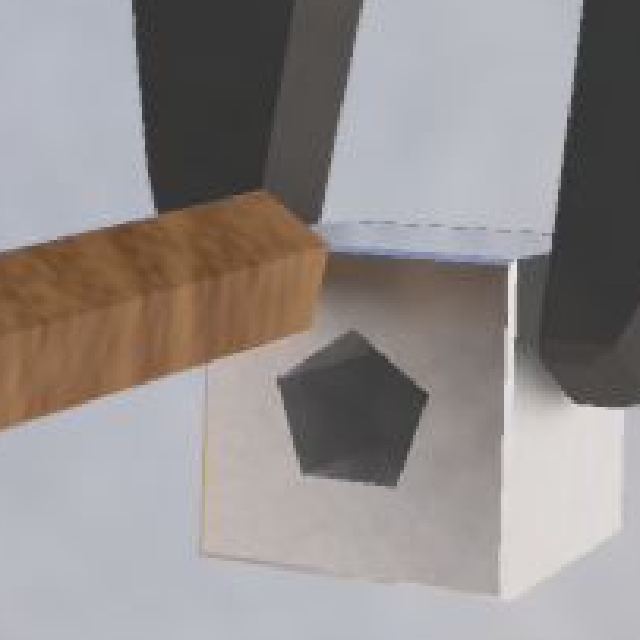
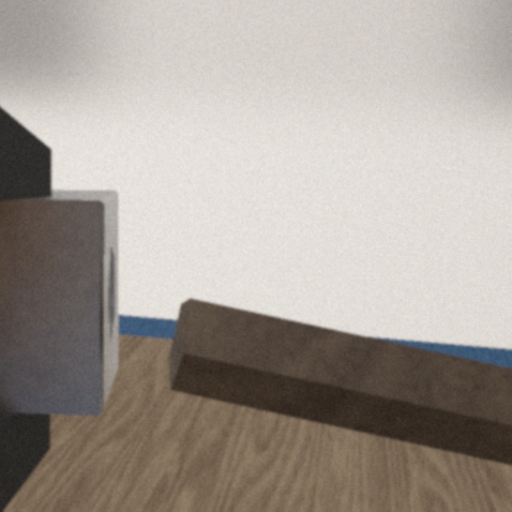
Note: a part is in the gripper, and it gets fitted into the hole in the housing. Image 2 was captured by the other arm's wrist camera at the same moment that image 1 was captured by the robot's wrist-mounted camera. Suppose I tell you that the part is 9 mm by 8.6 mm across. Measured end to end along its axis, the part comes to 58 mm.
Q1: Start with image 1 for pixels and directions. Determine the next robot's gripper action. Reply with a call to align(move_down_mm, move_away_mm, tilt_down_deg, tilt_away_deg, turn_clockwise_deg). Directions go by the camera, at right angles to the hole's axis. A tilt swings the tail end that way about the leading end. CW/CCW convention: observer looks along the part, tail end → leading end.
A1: align(10.1, -0.1, -3, -13, 3)
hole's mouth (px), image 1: (350, 412)
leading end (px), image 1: (268, 265)
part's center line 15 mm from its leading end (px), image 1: (122, 306)
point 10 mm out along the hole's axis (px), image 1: (293, 431)
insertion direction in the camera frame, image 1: [0.50, 0.05, 0.86]
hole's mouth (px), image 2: (111, 292)
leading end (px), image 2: (178, 340)
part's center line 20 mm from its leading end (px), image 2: (382, 385)
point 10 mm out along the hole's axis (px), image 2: (206, 294)
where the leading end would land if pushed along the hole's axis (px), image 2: (104, 337)
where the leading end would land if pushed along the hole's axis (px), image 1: (310, 259)
